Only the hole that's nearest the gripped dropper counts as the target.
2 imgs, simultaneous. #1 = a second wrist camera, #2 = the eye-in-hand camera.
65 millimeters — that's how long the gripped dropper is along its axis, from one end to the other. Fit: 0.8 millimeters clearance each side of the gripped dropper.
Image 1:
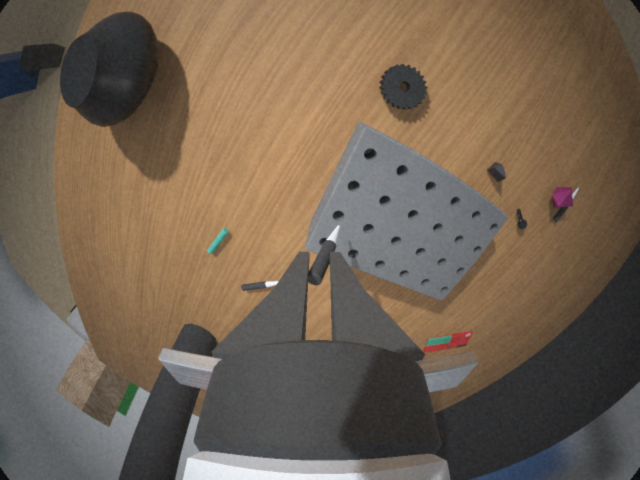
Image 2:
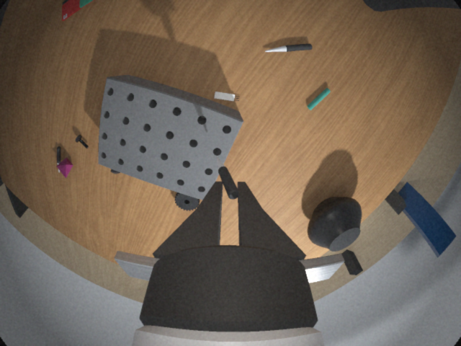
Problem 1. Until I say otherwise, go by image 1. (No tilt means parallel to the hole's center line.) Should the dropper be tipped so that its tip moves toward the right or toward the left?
Its tip should move toward the left.
